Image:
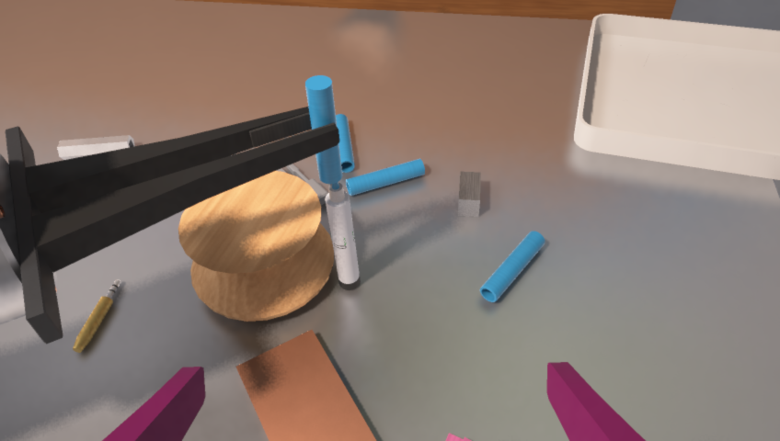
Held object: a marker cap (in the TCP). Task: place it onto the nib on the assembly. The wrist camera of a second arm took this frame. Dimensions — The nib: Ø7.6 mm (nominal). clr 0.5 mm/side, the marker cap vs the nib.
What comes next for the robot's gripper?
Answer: Shift the marker cap 1.5 mm right and 0.5 mm away from the camera. Then push it straight on.
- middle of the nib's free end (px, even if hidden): (334, 179)
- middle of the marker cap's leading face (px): (330, 176)
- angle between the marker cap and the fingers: 90.0°
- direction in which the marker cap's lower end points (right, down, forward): [0.03, 0.70, 0.71]
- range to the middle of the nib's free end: 29.8 cm
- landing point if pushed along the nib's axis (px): (331, 180)
